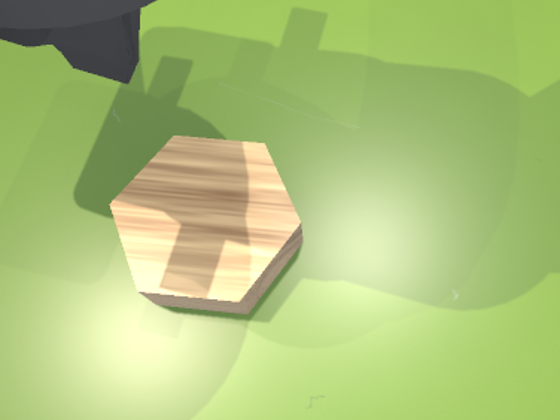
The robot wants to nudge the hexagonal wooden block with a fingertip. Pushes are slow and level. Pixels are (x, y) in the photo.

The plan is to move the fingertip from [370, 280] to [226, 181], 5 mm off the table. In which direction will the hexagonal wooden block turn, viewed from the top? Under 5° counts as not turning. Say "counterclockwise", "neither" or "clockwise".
counterclockwise
